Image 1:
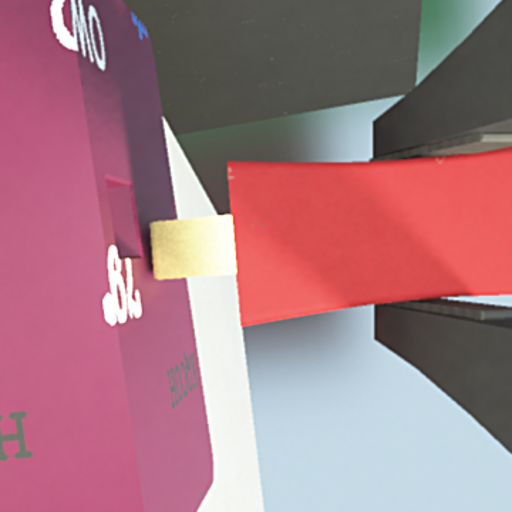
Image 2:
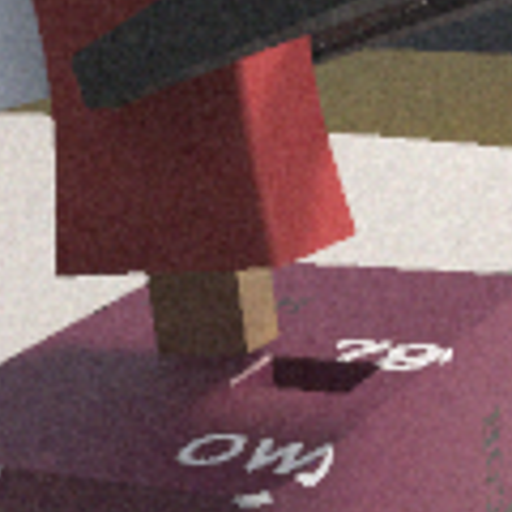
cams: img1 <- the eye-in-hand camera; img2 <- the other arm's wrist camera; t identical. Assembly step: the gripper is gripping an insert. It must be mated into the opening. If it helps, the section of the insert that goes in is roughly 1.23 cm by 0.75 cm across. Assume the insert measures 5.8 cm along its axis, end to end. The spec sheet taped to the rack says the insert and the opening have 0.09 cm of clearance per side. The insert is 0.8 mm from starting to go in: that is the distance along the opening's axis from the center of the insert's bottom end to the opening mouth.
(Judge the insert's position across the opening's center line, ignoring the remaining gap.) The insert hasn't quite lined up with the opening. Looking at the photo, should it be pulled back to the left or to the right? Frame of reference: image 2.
It should be pulled back to the right.

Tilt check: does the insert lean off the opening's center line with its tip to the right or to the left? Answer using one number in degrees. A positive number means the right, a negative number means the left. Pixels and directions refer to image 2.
1

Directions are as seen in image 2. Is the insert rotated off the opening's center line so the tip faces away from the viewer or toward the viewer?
Toward

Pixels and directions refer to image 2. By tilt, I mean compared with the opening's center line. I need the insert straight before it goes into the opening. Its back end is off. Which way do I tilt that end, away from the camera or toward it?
Toward the camera.

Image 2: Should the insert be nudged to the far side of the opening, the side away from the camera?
No

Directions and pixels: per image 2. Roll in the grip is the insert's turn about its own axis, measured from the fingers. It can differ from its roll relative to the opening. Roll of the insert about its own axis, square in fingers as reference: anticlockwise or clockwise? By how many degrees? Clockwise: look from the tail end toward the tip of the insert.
0°

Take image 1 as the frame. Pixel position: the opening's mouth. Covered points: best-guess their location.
[125, 218]

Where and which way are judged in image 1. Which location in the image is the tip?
[157, 250]

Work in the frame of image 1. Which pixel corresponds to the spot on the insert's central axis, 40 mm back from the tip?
[459, 226]

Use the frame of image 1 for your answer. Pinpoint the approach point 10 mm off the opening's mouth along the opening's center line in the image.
[205, 205]

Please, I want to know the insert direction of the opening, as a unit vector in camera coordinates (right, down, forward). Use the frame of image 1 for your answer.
[-0.97, 0.15, 0.19]

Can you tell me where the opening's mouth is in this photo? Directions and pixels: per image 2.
[306, 373]

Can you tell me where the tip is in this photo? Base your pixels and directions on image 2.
[218, 346]

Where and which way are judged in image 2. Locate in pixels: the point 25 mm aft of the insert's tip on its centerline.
[188, 134]

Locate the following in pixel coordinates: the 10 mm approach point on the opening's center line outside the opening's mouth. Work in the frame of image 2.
[298, 286]

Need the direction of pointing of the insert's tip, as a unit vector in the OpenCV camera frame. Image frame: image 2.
[0.14, 0.94, 0.32]

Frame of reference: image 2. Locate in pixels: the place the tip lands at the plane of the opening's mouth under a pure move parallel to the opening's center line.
[219, 352]

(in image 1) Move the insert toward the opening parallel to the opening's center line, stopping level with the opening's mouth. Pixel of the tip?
[151, 251]

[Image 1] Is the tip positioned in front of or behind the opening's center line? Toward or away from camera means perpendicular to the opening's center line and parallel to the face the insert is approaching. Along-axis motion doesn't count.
Behind

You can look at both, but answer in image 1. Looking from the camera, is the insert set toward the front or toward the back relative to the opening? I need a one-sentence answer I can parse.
It is set toward the back.
